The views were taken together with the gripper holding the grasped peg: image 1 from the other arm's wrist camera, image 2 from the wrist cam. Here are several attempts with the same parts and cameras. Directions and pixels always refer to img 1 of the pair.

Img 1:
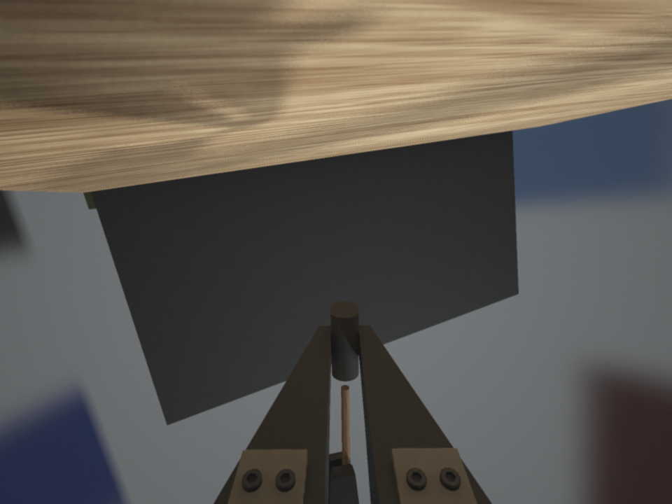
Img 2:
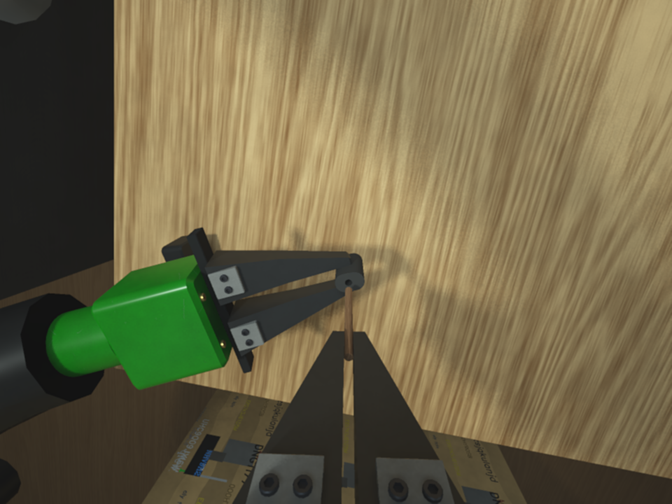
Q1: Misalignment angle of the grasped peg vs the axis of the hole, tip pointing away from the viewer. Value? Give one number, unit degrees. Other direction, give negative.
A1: 0.0
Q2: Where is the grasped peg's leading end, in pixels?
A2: (345, 387)

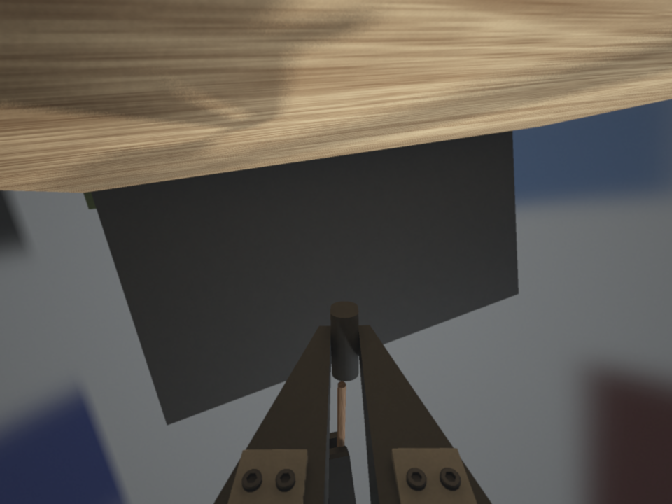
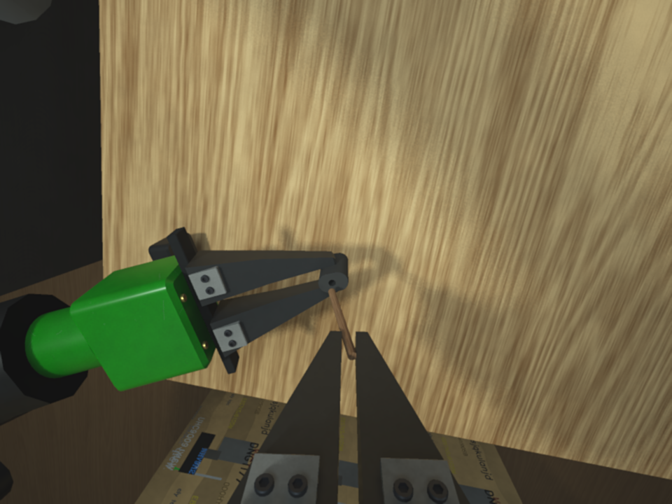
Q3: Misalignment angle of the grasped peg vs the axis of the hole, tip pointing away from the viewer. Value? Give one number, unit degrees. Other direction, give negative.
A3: -11.4
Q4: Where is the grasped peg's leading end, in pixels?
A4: (341, 384)
